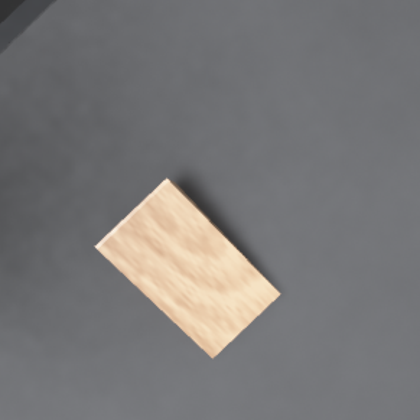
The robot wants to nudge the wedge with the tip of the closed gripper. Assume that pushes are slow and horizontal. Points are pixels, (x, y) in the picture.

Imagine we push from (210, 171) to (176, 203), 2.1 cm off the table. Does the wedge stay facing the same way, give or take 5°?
No
